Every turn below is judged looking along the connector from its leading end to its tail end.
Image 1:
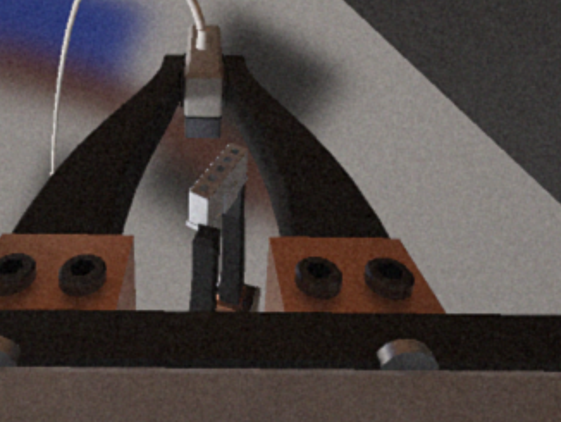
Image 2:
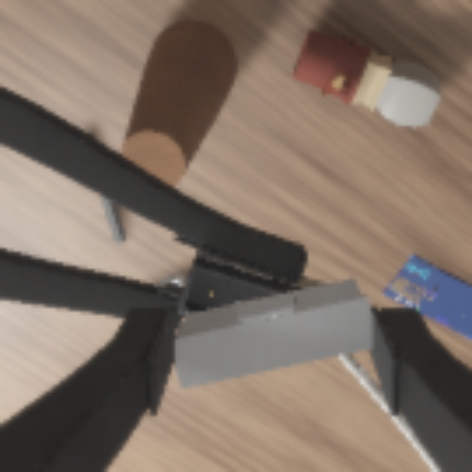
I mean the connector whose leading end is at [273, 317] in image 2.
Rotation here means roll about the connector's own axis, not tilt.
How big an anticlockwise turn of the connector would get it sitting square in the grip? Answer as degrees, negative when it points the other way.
+13
